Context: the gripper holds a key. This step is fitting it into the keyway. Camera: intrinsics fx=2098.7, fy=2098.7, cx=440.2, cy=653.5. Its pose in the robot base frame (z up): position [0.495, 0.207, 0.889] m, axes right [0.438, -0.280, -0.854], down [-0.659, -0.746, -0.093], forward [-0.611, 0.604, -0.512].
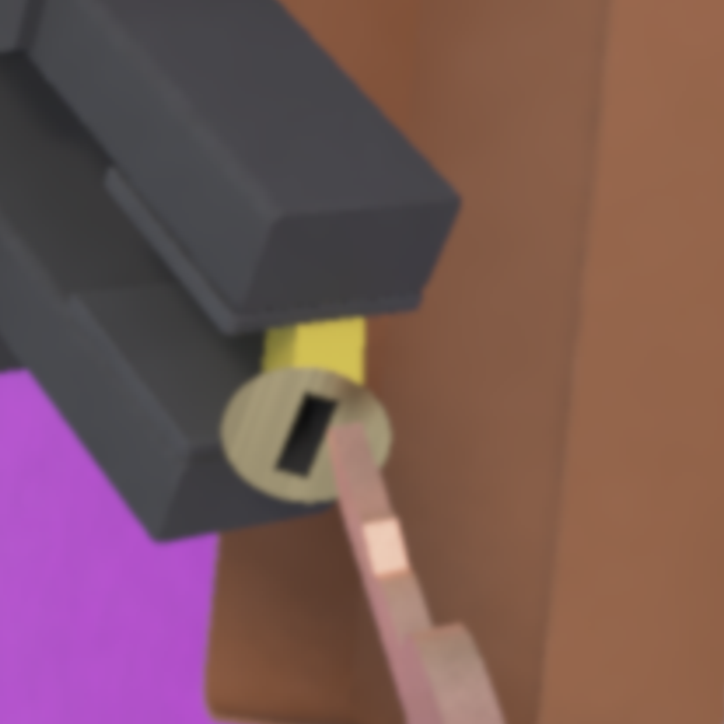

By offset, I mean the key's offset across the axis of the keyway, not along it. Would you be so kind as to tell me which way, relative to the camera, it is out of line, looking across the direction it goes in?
Toward the camera
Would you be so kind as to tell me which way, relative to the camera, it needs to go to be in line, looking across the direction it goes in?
Away from the camera
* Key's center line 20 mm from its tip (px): (392, 588)
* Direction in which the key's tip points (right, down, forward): [-0.22, -0.64, 0.74]
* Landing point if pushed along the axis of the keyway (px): (345, 417)
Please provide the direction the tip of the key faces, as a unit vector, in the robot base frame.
[-0.13, 0.98, -0.13]
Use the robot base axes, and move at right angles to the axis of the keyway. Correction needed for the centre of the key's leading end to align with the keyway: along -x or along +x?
-x
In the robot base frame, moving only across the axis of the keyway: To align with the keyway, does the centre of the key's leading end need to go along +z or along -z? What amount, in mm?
2.2 mm +z
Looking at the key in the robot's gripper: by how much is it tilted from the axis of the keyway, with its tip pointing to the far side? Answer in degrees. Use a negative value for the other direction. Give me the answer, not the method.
3
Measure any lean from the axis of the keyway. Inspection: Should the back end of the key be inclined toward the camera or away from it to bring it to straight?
The back end should be inclined 3° away from the camera.
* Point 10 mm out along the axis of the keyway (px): (300, 509)
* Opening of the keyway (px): (306, 435)
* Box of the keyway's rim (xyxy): [272, 390, 340, 479]
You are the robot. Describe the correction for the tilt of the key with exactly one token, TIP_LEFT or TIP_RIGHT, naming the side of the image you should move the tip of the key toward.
TIP_RIGHT
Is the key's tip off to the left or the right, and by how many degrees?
The left, 12°
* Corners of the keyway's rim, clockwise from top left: (304, 390), (340, 400), (307, 479), (272, 469)
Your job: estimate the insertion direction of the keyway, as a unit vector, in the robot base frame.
[0.00, 0.95, -0.31]
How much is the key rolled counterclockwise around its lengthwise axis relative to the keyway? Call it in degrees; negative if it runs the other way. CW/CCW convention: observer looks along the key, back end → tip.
24
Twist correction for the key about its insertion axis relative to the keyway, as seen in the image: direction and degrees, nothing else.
clockwise 24°
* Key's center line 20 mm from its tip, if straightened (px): (336, 600)
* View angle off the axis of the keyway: 37 degrees
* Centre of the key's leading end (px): (344, 442)
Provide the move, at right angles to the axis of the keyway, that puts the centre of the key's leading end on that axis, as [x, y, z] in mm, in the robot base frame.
[-3.2, 0.7, 2.2]
